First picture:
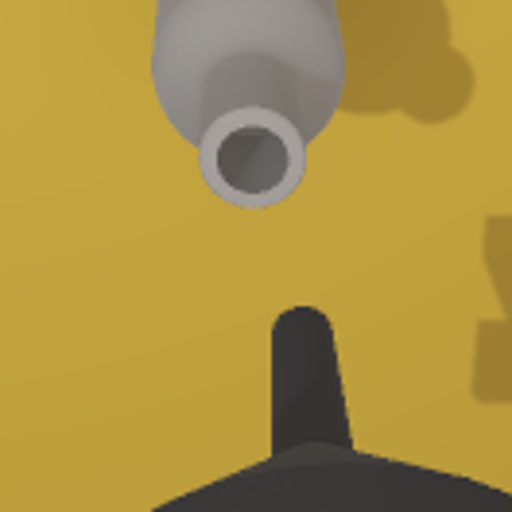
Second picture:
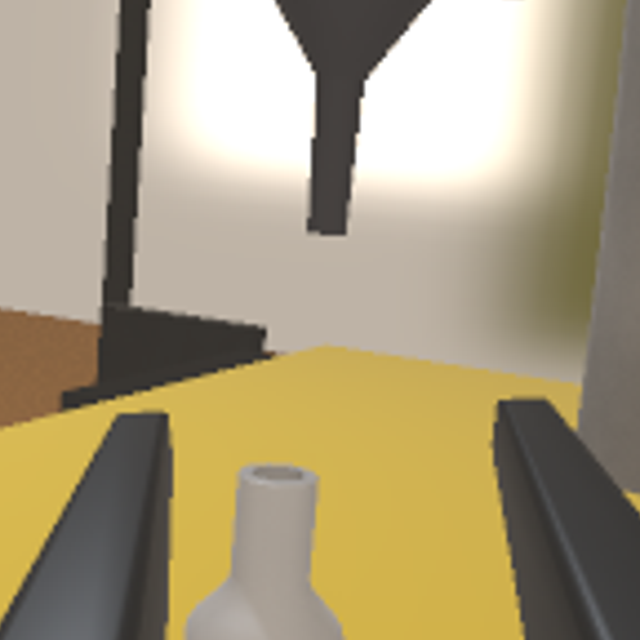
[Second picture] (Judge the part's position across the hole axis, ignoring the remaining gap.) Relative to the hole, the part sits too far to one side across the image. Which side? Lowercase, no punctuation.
right
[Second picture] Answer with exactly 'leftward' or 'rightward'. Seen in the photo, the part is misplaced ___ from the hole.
rightward
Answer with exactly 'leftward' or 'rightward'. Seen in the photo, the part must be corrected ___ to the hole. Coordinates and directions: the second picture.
leftward
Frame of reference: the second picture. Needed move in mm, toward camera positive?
-1.1 mm
